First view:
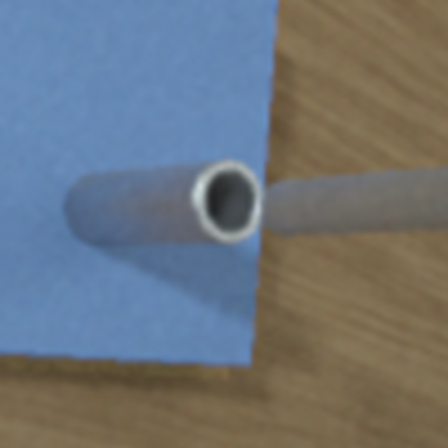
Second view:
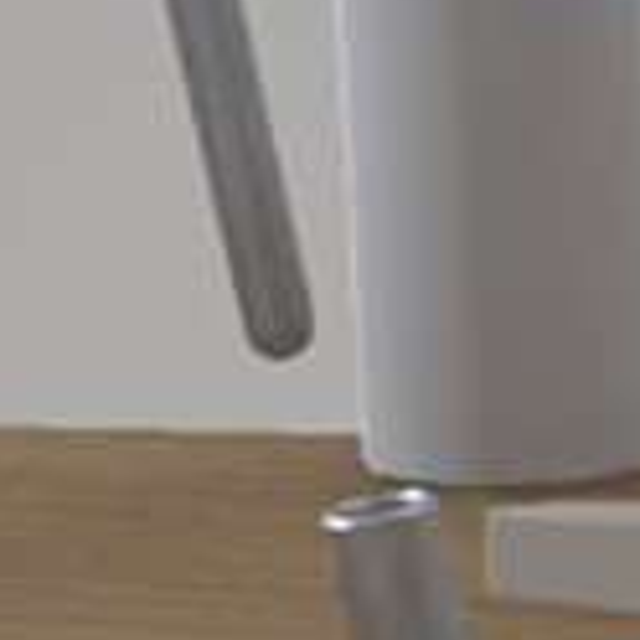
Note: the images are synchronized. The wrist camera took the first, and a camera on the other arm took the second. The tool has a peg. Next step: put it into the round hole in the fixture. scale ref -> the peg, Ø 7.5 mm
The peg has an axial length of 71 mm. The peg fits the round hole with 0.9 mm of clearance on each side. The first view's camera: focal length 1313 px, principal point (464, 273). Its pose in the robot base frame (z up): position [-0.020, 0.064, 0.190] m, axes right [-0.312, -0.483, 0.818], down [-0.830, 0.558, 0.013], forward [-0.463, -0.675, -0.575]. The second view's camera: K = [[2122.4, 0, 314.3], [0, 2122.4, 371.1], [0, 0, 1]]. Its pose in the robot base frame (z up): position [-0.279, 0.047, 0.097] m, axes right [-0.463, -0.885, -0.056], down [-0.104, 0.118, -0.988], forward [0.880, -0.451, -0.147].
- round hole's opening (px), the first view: (231, 201)
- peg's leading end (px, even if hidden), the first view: (271, 209)
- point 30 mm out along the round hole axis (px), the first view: (369, 193)
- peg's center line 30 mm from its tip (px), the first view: (422, 199)
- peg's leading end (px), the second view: (287, 359)
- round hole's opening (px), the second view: (379, 505)
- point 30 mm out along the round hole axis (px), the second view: (323, 220)
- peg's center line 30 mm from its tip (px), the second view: (219, 69)
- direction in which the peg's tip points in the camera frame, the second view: [0.23, 0.97, 0.11]
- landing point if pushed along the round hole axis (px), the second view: (319, 519)
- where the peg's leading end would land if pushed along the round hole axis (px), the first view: (197, 213)

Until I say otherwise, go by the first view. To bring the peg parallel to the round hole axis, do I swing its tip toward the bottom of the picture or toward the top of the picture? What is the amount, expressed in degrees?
0°

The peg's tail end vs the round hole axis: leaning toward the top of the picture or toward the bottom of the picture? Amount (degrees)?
0°

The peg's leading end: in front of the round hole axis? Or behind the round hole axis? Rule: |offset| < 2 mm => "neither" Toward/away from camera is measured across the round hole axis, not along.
in front

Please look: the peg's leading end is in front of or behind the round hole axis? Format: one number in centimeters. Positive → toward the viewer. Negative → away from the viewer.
0.62

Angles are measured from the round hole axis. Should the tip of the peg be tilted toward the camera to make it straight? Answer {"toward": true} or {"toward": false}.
{"toward": true}

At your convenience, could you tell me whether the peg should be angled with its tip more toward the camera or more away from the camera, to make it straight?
Toward
